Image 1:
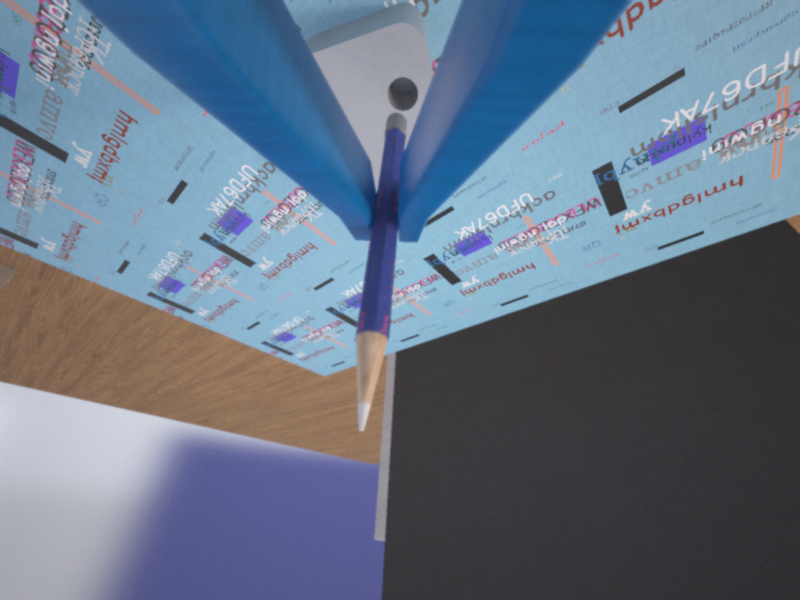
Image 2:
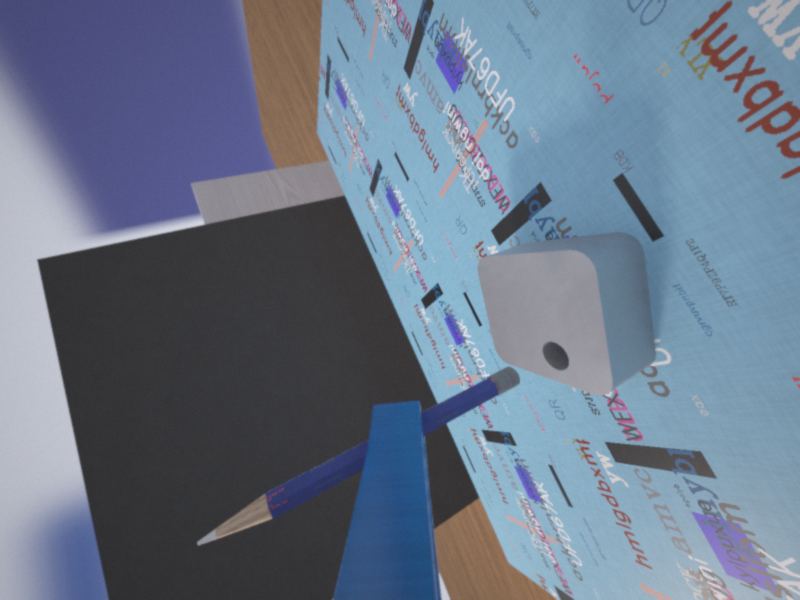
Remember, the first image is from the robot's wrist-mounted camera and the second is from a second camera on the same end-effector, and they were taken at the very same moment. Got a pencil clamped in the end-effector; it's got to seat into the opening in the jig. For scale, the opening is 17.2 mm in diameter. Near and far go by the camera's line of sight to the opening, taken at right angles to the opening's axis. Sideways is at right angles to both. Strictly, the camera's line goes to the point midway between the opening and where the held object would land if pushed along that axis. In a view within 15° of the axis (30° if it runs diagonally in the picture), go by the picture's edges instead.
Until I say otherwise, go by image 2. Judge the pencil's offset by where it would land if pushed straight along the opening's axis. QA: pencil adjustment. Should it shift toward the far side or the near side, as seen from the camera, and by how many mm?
Far side, 1.2 mm

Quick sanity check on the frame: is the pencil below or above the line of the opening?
Above
